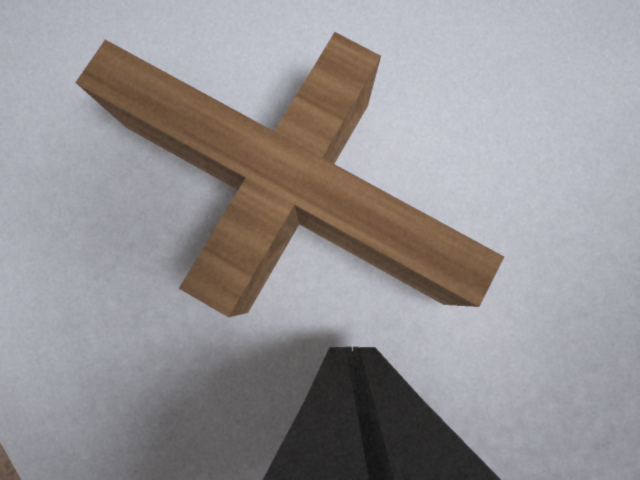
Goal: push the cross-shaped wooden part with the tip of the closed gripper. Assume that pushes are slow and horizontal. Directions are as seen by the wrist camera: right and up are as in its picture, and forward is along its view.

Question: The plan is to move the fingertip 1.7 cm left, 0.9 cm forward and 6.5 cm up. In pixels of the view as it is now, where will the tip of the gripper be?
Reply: (296, 159)

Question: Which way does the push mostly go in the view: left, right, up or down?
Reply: up

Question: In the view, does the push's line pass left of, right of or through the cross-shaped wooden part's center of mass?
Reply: Right of it

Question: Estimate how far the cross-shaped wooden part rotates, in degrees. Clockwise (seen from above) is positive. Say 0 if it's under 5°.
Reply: -10

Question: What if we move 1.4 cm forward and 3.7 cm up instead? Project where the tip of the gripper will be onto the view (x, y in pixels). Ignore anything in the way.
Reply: (348, 248)

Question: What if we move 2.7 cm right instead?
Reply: (442, 371)
